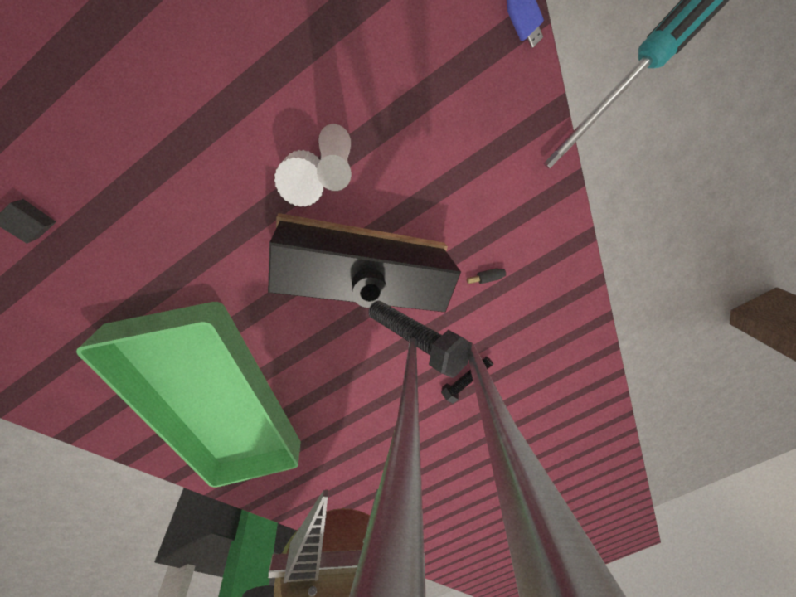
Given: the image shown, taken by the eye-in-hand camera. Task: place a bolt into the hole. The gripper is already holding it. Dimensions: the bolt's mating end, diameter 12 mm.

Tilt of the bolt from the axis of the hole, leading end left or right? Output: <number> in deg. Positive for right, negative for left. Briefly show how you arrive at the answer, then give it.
Leading end at (376, 309)
50 mm back along its center line: (435, 345)
If it were straight, that would be at (387, 369)
The difference has a component of 52.8 px right
At about 2.09 px/mm, that's 52.8 / 2.09 = 25.3 mm
Its tail end leans asin(25.3 / 50) = 30° that way, so its leading end points left
Final answer: -30

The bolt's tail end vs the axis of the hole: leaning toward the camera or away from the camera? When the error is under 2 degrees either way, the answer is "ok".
toward

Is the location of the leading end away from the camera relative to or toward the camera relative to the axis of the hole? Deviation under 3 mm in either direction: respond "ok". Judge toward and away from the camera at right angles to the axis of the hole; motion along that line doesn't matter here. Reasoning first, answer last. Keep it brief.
Leading end at (376, 309), hole at (370, 293)
Gap along the axis ≈ 12.6 mm
Pushed straight in, it lands at (373, 298)
Its miss has a component of 5.8 px away from the camera
Scale that way ≈ 1.33 px/mm
Offset = 5.8 / 1.33 = 4.4 mm
Final answer: away

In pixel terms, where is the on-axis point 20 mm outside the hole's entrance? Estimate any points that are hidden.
(373, 311)

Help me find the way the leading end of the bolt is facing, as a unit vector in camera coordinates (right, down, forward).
[-0.63, -0.32, 0.70]
